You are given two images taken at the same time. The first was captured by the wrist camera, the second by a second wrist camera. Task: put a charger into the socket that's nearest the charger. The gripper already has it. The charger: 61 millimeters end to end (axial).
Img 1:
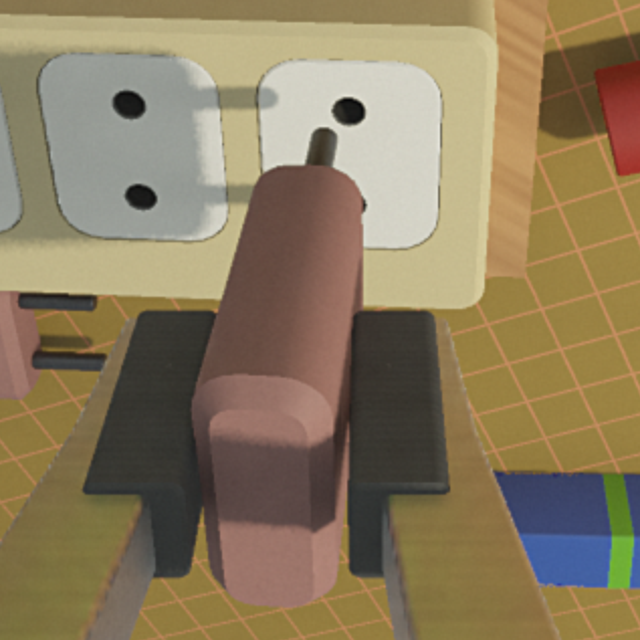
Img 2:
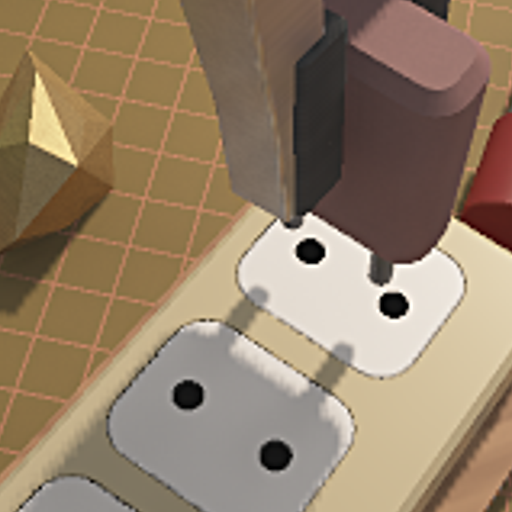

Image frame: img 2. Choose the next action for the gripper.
Shift the charger 3.6 mm right and 1.2 mm away from the camera. Then push it straight in.
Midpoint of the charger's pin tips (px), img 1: (326, 187)
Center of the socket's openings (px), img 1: (349, 159)
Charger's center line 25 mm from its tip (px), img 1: (306, 293)
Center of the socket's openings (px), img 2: (351, 277)
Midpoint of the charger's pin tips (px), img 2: (335, 248)
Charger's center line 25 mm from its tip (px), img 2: (344, 168)
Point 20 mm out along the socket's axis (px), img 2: (360, 220)
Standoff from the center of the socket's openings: 11.7 mm
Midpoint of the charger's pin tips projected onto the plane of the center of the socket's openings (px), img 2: (331, 280)
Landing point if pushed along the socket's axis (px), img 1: (333, 145)

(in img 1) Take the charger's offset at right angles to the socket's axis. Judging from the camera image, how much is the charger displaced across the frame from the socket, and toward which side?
3.1 mm toward the left

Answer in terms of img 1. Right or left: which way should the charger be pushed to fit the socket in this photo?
It should be pushed to the right.
